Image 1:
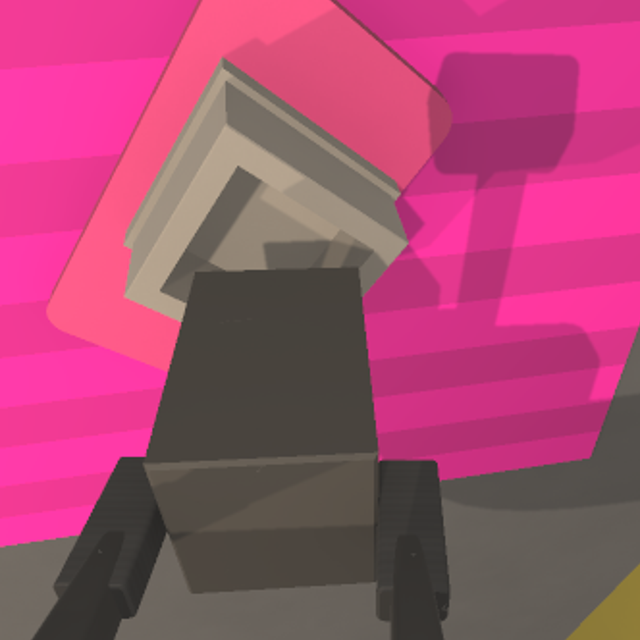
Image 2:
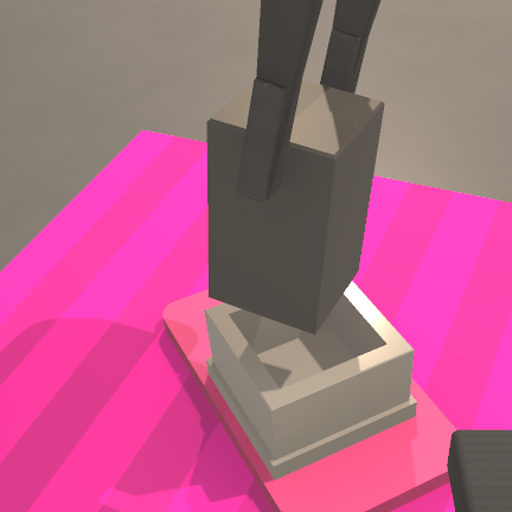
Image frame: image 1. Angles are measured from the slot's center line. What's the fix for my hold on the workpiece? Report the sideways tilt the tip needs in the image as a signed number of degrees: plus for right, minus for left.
-5.4°
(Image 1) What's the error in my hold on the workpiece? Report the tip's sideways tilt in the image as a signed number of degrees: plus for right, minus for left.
5.4°
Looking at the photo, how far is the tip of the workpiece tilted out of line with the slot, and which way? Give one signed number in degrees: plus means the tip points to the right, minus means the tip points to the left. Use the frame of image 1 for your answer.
5.4°
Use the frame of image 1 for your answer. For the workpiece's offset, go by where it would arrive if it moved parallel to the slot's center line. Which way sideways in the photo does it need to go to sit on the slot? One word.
left
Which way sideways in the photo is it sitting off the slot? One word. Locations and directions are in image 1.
right
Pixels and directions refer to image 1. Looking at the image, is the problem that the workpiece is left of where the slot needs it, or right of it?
It's right of it.
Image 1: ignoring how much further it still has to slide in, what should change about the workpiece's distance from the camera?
make it closer
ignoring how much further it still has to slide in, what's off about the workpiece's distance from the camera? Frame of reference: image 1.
it's too far
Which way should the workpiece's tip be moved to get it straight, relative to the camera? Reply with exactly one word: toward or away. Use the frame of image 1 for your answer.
toward
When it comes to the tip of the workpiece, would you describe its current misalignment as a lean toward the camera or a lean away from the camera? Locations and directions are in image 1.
Away
